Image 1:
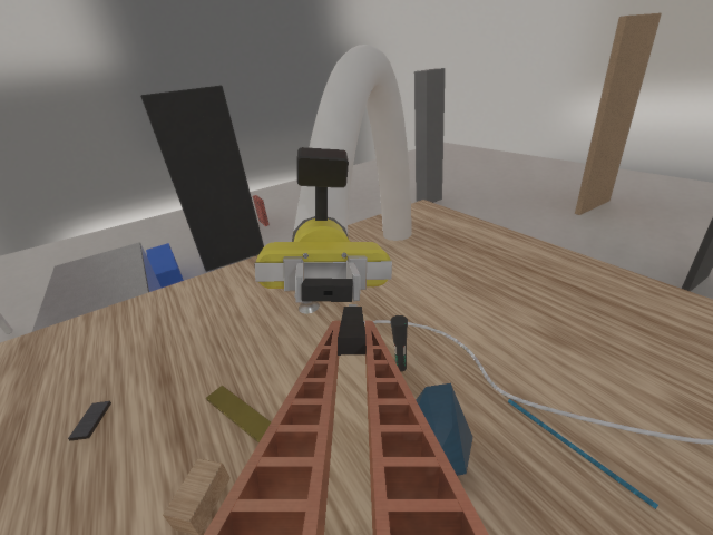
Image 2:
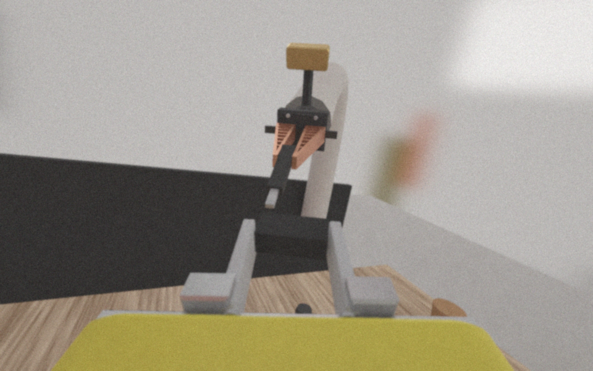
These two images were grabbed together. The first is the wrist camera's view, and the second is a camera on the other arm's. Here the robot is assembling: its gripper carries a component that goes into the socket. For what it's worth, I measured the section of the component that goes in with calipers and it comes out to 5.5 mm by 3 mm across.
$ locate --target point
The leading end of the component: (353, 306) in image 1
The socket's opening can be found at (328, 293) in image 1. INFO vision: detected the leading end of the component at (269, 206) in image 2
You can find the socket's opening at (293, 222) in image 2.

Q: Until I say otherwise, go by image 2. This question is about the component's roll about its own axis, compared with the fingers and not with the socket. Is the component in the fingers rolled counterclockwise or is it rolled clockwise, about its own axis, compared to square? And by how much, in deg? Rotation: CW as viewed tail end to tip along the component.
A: Can't tell exactly from this view: probably between 15° clockwise and 14° counterclockwise. A closer look or another angle would help.
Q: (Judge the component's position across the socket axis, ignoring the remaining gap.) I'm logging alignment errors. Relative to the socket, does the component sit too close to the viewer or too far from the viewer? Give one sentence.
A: It sits too far from the viewer.
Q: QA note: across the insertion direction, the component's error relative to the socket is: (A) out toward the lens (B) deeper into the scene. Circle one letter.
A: B
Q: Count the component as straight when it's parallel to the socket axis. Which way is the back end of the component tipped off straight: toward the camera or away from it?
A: The back end is tipped toward the camera.
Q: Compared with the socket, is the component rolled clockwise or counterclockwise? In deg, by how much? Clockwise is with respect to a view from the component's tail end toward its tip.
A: Can't tell exactly from this view: somewhere between 9° clockwise and 20° counterclockwise. A closer look or another angle would help.
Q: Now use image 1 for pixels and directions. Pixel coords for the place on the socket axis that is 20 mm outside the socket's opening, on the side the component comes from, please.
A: (325, 302)
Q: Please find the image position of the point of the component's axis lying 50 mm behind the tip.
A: (352, 327)
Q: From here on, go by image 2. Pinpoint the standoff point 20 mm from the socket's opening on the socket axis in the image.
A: (297, 204)
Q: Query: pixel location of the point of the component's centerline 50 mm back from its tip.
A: (283, 165)
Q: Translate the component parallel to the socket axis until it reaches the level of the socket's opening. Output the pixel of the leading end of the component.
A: (262, 223)
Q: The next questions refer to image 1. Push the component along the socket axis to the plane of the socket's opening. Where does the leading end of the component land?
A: (353, 296)
